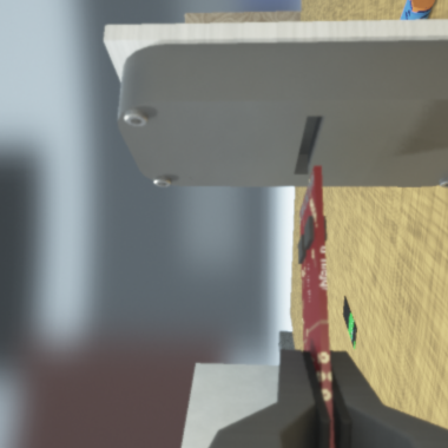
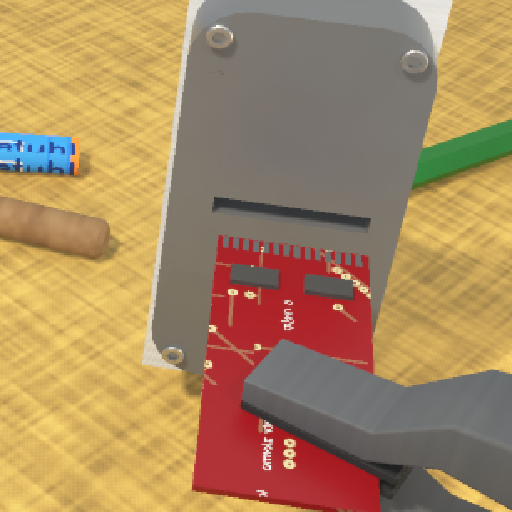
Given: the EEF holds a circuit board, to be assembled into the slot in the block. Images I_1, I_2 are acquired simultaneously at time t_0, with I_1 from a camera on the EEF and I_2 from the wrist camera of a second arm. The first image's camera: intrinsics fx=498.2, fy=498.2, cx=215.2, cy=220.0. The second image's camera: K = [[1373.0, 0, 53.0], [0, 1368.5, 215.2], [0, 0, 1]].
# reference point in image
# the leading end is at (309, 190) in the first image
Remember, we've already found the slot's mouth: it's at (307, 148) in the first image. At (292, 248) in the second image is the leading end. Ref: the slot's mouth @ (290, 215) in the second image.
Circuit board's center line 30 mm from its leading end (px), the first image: (313, 318)
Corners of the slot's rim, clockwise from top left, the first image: (307, 116), (325, 115), (308, 174), (293, 174)
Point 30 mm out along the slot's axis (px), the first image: (311, 268)
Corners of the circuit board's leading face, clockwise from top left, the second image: (218, 234), (368, 255), (367, 261), (217, 240)
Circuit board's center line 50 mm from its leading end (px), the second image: (287, 423)
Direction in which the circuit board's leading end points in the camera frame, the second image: [0.16, -0.57, 0.80]
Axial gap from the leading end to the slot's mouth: 11.3 mm
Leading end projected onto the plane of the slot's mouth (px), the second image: (293, 215)
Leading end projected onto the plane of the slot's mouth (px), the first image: (307, 147)
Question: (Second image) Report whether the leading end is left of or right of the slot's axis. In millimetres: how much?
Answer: Right, 0.6 mm
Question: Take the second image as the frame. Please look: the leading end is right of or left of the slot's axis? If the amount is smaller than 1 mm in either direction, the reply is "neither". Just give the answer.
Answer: neither
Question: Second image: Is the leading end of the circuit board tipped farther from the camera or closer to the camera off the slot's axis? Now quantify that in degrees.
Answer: 0°
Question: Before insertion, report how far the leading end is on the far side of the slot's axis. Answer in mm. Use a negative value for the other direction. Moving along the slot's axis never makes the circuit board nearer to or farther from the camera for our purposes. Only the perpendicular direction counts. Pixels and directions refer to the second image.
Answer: 0.1
